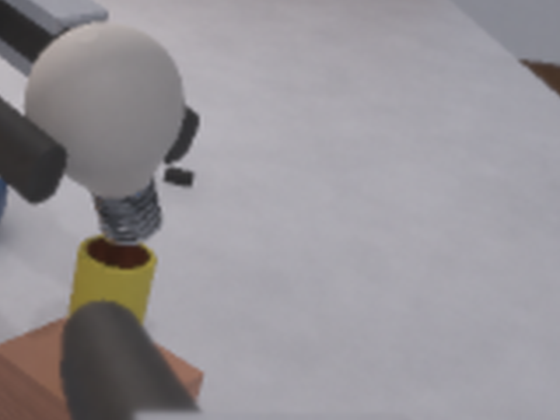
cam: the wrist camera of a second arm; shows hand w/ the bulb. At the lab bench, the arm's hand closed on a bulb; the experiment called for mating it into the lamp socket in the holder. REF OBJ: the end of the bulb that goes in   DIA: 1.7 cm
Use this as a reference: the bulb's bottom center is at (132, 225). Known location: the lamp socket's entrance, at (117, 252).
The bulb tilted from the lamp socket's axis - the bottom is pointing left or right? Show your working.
Bottom at (132, 225)
50 mm back along its center line: (93, 65)
If it were straight, that would be at (168, 40)
The difference has a component of 67.0 px left
At about 4.29 px/mm, that's 67.0 / 4.29 = 15.6 mm
Its top leans asin(15.6 / 50) = 18° that way, so its bottom points right
=> Right

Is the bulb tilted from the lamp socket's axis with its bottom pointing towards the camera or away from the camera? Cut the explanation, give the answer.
Away

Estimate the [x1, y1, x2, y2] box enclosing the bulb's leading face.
[103, 206, 161, 245]

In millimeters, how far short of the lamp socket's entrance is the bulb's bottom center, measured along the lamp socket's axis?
10.7 mm

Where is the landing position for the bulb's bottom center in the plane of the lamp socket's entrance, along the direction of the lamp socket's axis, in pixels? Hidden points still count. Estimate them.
(125, 260)

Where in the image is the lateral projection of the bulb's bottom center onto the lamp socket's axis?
(124, 218)
